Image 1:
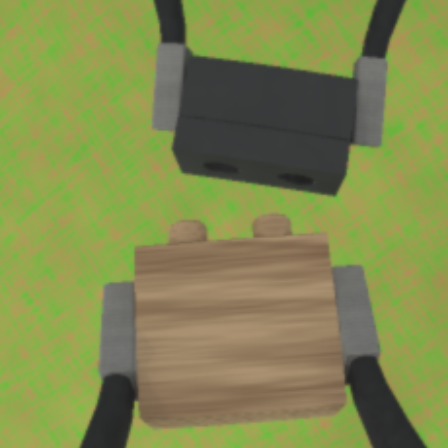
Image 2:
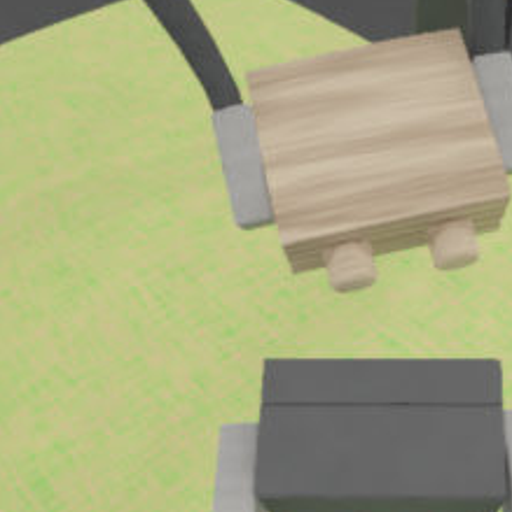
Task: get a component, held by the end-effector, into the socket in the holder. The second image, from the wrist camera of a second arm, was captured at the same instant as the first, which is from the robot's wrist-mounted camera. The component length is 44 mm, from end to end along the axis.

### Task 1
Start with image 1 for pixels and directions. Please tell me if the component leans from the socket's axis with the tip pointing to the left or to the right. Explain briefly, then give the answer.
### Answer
Tip at (229, 223)
30 mm back along its center line: (239, 353)
If it were straight, that would be at (207, 355)
The difference has a component of 30.3 px to the right
At about 4.64 px/mm, that's 30.3 / 4.64 = 6.5 mm
Its back end leans asin(6.5 / 30) = 13° that way, so its tip points to the left
Final answer: left
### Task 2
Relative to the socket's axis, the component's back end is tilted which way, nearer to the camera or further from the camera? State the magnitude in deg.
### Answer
14° nearer
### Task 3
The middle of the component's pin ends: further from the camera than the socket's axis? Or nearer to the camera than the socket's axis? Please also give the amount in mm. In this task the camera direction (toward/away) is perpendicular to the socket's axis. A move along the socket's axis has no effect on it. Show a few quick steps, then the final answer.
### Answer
Image 1: tip at (229, 223), socket at (258, 173)
Image 2: tip at (406, 274), socket at (384, 382)
Let g be the gap along the axis, d the offset away from image 1's camera, and s the offset to the right in image 1
s ≈ -4.9 mm
In image 1 it looks 12.0 mm out along the axis: 0.97 g + 0.25 d = 12.0
In image 2 it looks 19.5 mm out along the axis: 0.92 g - 0.38 d - 0.04 s = 19.5
Solving: g = 15.7 mm, d = -12.8 mm
Final answer: 12.8 mm nearer
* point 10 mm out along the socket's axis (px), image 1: (252, 212)
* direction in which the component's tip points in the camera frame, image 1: [-0.07, -0.94, 0.32]
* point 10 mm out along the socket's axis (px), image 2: (385, 334)
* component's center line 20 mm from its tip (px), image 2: (381, 174)
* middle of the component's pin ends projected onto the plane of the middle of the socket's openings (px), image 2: (406, 354)
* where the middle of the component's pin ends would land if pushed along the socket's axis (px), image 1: (240, 156)
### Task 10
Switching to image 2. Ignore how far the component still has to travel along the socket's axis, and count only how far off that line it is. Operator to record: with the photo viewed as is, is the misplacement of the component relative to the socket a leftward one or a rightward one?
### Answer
Rightward
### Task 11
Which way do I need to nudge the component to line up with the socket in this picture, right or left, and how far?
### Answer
Left, 3.9 mm
